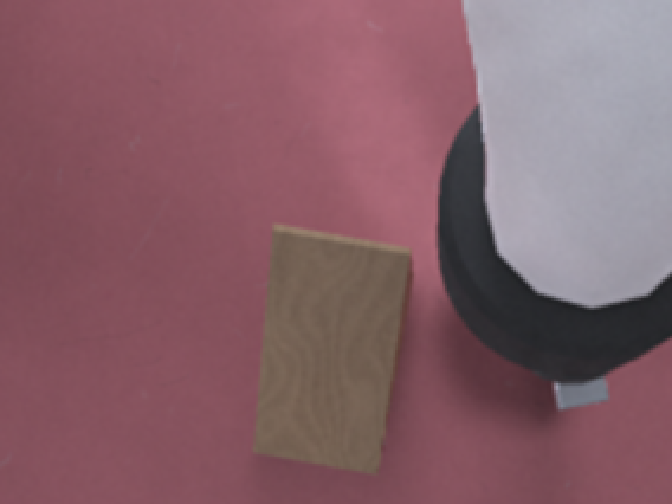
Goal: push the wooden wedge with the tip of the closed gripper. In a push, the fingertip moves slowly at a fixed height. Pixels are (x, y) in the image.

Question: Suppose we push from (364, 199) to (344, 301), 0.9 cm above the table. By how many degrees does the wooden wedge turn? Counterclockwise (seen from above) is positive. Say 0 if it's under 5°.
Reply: 0
